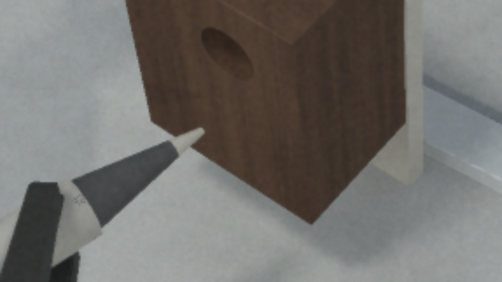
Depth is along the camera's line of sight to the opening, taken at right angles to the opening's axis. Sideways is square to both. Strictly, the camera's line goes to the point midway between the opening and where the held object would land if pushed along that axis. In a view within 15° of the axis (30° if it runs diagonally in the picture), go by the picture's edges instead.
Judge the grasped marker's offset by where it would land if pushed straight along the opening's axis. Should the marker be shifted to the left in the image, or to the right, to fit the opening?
It should be shifted to the left.
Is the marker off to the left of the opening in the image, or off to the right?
It's off to the right.
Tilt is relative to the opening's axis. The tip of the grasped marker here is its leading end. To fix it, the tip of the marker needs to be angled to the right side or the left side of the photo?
It needs to be angled to the left side.
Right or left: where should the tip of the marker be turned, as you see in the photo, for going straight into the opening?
left
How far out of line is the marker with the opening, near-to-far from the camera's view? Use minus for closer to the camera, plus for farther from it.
+8.9 mm
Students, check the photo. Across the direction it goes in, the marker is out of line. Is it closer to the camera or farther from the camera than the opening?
Farther
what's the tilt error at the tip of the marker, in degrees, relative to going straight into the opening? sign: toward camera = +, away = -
+8°
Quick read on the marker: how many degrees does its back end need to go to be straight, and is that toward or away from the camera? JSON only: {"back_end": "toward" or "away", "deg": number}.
{"back_end": "toward", "deg": 8}
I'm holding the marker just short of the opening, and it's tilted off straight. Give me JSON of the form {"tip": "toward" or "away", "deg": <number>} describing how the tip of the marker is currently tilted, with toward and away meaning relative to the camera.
{"tip": "toward", "deg": 8}
